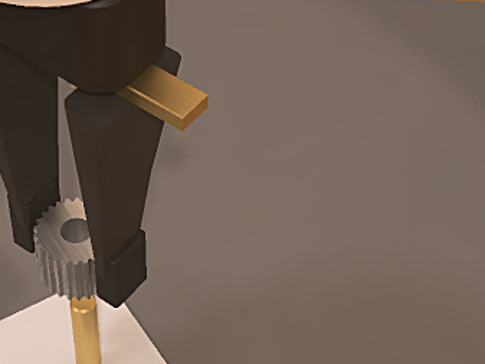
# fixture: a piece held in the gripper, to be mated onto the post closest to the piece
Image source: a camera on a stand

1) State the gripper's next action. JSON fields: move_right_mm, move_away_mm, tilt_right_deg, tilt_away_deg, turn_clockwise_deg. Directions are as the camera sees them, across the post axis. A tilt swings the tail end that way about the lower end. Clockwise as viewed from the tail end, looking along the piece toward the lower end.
{"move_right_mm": 0.0, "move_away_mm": 0.0, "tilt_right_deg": 0, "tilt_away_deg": 0, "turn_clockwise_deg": 0}
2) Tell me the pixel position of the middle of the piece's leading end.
(79, 266)
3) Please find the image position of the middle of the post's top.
(82, 300)
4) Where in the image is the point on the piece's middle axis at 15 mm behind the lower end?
(77, 240)
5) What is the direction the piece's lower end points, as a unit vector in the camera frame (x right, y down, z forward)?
[-0.02, 0.64, 0.77]
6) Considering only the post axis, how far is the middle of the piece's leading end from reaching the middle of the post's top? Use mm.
21.0 mm
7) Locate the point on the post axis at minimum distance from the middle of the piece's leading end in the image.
(79, 266)
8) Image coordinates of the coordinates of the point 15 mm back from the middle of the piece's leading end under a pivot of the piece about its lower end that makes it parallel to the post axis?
(77, 241)
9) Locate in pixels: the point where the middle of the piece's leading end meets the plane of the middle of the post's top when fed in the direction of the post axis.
(82, 300)
